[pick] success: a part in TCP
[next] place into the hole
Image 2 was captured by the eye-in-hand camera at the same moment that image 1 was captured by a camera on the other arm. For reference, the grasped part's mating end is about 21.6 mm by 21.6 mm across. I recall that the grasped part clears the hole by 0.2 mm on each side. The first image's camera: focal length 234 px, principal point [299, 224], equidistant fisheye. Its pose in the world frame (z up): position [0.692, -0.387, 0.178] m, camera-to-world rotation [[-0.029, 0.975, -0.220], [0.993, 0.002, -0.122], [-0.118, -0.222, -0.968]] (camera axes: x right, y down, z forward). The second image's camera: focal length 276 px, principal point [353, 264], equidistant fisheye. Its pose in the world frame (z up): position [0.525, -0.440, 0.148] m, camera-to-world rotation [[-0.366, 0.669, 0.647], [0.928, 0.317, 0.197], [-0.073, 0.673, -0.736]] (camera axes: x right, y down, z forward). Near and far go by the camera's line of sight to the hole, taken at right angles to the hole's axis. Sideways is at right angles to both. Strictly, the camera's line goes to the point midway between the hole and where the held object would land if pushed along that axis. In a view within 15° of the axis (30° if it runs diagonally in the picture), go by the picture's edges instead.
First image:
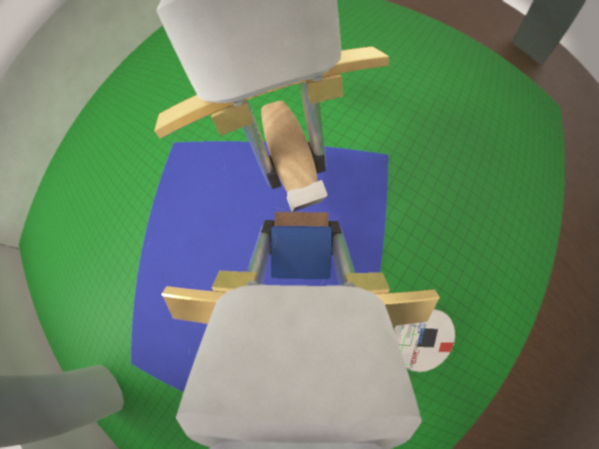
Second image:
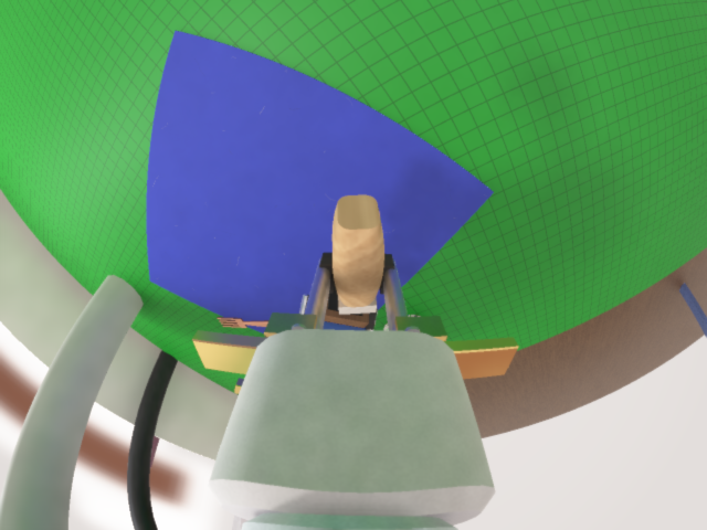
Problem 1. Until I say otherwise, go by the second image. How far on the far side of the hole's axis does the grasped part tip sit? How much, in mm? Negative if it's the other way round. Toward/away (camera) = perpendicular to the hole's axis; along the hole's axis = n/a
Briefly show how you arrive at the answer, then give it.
The second image: tip at [356, 298], hole at [346, 296]
The first image: tip at [308, 204], hole at [301, 215]
Let g be the gap along the axis, d the offset away from the second image's camera, and s the offset to the right in the second image
s ≈ 5.6 mm
In the second image it looks 2.8 mm out along the axis: 0.58 g + 0.82 d - 0.02 s = 2.8
In the first image it looks 6.8 mm out along the axis: 0.99 g - 0.1 d + 0.06 s = 6.8
Solving: g = 6.4 mm, d = -1.0 mm
Answer: -1.0
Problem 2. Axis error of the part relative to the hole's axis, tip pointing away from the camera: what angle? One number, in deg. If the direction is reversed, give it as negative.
12
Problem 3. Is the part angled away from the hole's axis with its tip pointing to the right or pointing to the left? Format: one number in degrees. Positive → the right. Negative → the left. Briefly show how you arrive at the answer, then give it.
Tip at [356, 298]
50 mm back along its center line: [357, 245]
If it were straight, that would be at [393, 248]
The difference has a component of 31.0 px to the left
At about 2.13 px/mm, that's 31.0 / 2.13 = 14.6 mm
Its rear end leans asin(14.6 / 50) = 17° that way, so its tip points to the right
Answer: 17
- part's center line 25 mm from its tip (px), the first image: [295, 168]
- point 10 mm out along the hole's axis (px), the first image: [301, 199]
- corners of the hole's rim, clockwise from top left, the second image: [330, 278], [362, 285], [362, 315], [328, 308]
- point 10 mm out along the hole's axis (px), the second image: [351, 289]
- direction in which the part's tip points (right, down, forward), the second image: [0.00, 0.59, 0.81]
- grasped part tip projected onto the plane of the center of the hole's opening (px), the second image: [352, 303]
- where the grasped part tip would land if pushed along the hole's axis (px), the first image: [308, 214]
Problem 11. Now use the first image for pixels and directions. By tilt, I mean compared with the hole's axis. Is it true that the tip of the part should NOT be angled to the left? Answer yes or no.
no
